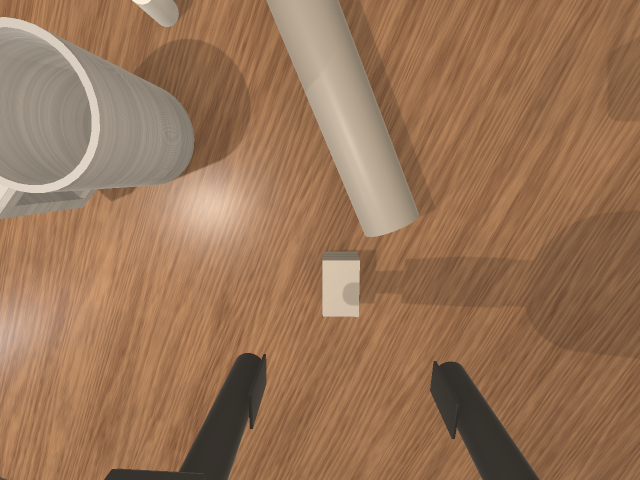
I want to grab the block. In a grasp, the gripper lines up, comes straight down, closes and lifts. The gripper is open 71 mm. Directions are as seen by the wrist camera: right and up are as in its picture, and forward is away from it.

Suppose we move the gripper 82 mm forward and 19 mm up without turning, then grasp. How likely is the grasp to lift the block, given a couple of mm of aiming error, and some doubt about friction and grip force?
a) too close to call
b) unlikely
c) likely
a
